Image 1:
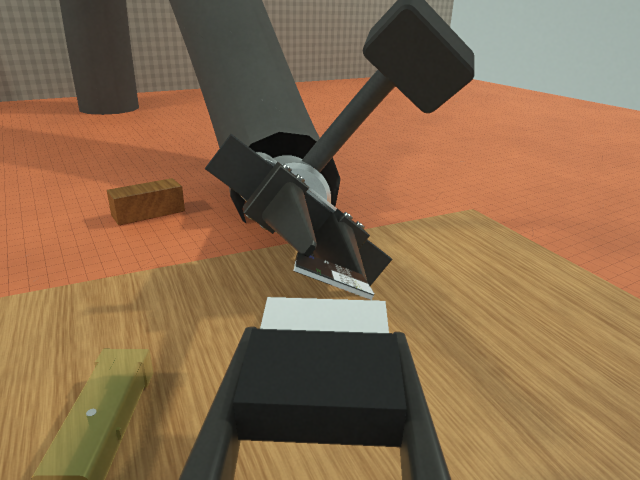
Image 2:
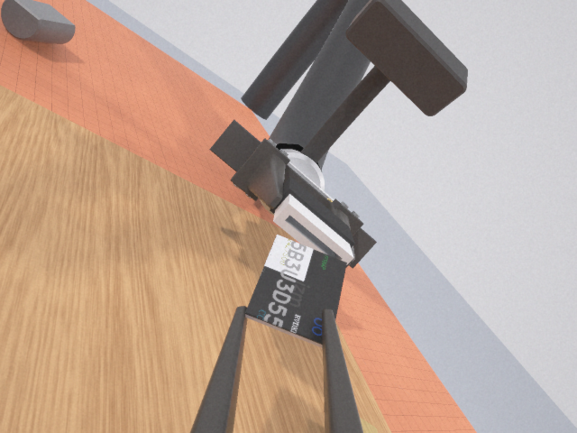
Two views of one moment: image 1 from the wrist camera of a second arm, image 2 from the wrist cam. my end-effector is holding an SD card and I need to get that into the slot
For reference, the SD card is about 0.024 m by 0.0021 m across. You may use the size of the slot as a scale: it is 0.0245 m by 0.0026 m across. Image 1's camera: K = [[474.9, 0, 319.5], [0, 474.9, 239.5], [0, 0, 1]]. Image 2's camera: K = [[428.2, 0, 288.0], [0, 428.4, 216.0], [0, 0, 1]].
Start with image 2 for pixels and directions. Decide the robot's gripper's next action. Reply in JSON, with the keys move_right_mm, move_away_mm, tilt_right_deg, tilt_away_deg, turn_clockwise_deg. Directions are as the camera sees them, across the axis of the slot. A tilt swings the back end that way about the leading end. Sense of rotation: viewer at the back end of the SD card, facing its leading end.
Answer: {"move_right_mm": 1.3, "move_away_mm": 1.3, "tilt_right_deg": 15, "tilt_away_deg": -21, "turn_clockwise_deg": 21}

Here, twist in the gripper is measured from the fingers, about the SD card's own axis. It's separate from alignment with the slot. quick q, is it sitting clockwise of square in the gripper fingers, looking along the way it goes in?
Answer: yes

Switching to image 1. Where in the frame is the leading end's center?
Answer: [334, 282]

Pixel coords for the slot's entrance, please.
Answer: [326, 311]

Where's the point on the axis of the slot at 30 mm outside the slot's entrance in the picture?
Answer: [329, 251]

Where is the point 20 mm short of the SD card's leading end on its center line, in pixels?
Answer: [330, 270]

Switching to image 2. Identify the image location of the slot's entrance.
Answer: [314, 239]

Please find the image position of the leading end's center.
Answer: [311, 250]

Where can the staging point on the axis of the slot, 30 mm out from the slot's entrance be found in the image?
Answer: [317, 276]

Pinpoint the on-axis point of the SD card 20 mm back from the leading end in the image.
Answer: [296, 297]

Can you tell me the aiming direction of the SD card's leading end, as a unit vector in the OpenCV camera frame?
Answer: [0.24, -0.61, 0.76]

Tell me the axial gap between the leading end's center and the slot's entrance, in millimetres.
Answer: 13.1

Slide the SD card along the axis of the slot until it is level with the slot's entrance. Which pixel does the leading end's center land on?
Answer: [310, 236]

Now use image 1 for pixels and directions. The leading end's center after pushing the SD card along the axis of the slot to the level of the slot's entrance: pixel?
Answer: [333, 312]

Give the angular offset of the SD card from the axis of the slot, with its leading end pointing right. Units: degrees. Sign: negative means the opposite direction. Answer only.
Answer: 3

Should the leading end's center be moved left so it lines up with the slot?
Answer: Yes

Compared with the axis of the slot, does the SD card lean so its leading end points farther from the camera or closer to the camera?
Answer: Closer

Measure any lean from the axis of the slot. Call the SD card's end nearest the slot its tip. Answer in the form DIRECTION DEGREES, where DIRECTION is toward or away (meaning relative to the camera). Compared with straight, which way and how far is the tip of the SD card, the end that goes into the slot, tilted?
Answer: toward 25
